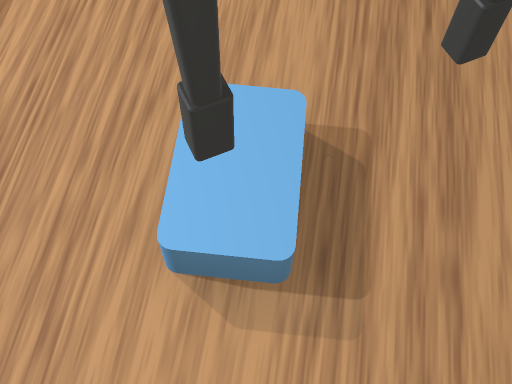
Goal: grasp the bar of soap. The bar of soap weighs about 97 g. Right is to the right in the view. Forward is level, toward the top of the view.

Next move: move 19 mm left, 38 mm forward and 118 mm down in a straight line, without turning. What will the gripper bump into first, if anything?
The bar of soap
